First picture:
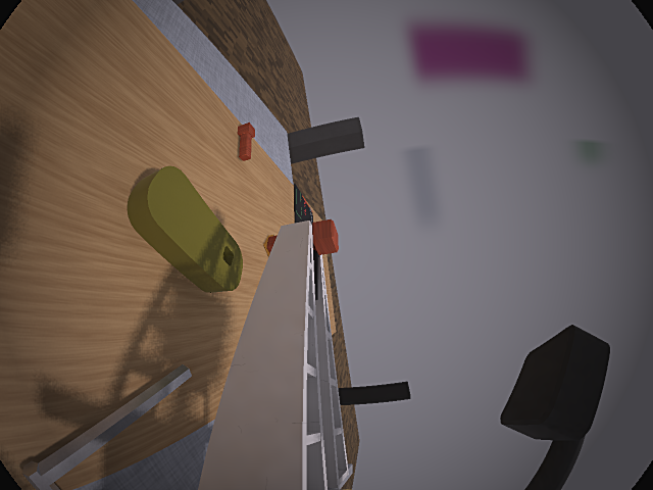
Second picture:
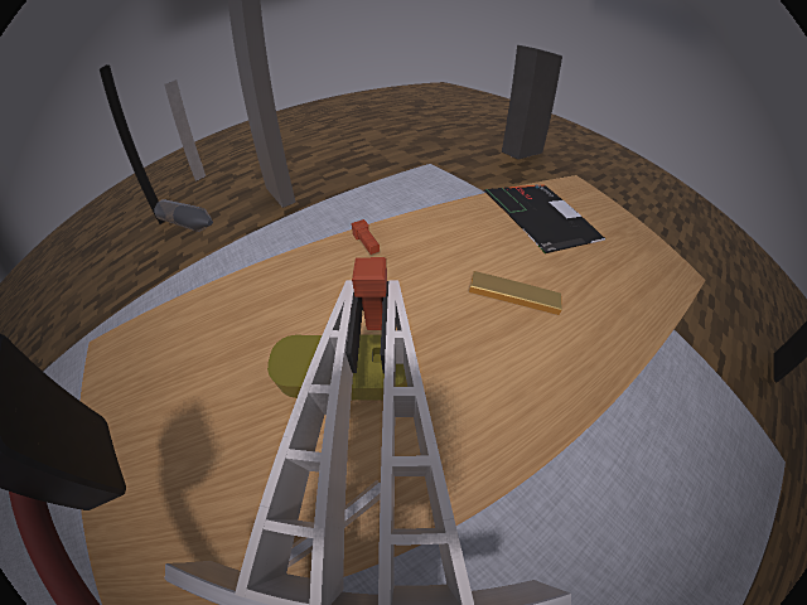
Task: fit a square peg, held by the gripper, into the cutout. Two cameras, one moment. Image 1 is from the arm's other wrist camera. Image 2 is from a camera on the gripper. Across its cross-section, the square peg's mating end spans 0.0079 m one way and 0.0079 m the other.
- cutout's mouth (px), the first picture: [228, 256]
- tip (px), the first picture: [270, 246]
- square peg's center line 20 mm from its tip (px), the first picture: [308, 240]
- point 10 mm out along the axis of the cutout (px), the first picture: [244, 253]
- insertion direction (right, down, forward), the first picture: [-0.97, 0.16, 0.19]
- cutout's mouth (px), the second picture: [380, 354]
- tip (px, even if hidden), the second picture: [376, 323]
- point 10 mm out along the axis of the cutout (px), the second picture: [379, 344]
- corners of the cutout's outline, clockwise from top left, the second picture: [372, 347], [389, 347], [389, 362], [371, 362]
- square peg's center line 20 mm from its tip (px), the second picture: [372, 291]
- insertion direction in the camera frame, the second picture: [0.00, 0.64, 0.77]
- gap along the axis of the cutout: 26 mm
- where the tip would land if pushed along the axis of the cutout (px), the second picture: [379, 353]
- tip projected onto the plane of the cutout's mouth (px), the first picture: [228, 254]
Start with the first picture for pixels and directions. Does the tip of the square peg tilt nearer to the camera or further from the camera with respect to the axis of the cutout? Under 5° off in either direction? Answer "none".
none
